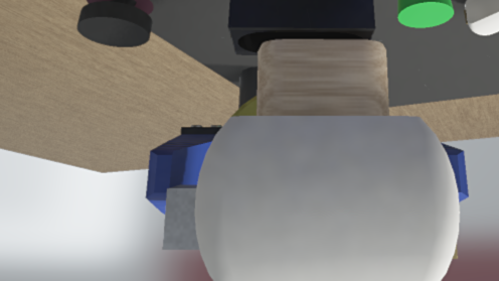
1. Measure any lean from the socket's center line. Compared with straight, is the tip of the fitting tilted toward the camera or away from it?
The tip is tilted 9.7° toward the camera.

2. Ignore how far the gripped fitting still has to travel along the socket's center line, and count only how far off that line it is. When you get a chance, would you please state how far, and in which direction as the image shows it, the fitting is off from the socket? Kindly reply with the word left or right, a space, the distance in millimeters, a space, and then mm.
right 5 mm

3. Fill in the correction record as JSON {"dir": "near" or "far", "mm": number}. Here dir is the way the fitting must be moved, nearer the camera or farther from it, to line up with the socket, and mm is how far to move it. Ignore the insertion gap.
{"dir": "far", "mm": 4}

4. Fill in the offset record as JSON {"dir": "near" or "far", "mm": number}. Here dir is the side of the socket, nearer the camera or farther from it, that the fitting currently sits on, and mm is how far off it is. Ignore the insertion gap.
{"dir": "near", "mm": 4}

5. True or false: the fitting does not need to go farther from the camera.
False
